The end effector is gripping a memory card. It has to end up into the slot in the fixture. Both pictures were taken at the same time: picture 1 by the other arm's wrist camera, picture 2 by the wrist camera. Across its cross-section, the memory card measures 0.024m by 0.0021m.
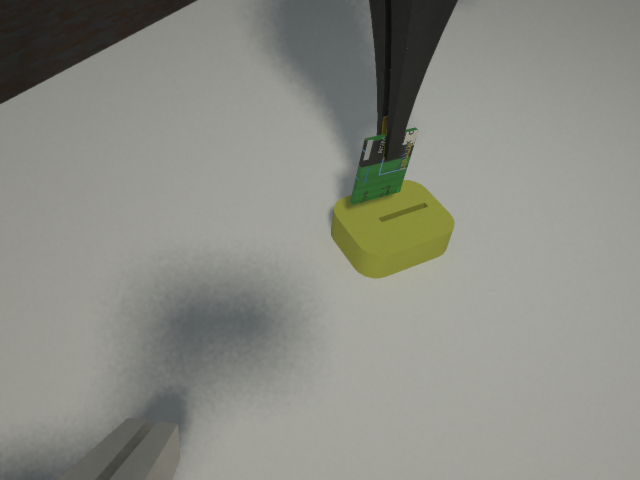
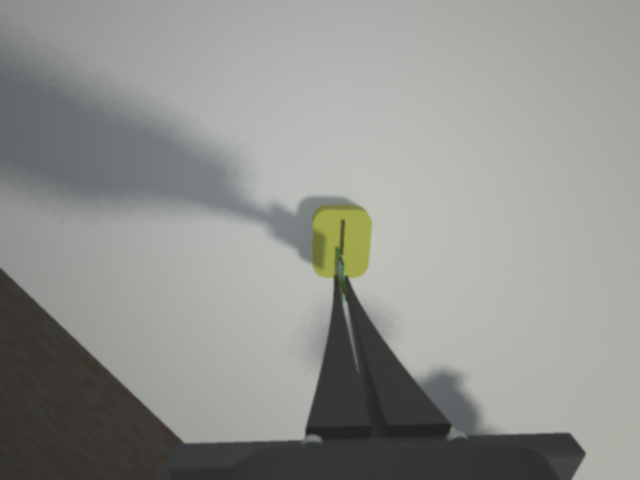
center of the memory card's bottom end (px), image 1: x=375, y=197
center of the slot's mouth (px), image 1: x=403, y=212
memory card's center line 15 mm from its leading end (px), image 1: x=382, y=168
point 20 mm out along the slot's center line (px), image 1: x=412, y=177
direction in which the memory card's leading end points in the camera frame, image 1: [-0.14, 0.71, 0.69]
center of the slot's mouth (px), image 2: x=342, y=238
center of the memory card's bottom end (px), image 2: x=336, y=264
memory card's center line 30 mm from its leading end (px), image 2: x=341, y=284
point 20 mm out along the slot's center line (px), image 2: x=345, y=249
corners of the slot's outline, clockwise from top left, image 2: x=340, y=219, x=345, y=219, x=343, y=255, x=339, y=255
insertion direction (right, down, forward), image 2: [-0.04, -0.35, 0.94]
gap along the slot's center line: 10.4 mm
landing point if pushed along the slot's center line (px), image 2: x=334, y=258
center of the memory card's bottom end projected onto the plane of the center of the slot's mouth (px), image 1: x=371, y=215
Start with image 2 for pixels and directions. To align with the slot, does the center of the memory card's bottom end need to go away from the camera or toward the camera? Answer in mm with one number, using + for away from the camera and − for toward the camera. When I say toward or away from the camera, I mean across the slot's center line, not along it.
-12.3
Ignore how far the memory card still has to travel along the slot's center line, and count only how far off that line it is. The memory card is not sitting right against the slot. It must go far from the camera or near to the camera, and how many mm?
Near to the camera, by 12.3 mm.
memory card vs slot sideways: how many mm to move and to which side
7.8 mm, right
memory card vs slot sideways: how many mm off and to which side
7.8 mm, left
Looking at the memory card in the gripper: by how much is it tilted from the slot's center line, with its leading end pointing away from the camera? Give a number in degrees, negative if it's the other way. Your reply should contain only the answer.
4
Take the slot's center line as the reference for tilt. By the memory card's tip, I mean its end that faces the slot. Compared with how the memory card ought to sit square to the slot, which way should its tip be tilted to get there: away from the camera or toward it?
Toward it
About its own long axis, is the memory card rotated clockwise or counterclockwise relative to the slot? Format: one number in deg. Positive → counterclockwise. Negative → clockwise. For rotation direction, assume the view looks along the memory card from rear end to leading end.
1
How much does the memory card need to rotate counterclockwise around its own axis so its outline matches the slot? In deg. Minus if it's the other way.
-1
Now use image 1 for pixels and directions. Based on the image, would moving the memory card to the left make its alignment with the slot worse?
Yes
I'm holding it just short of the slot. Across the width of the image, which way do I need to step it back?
To the right.
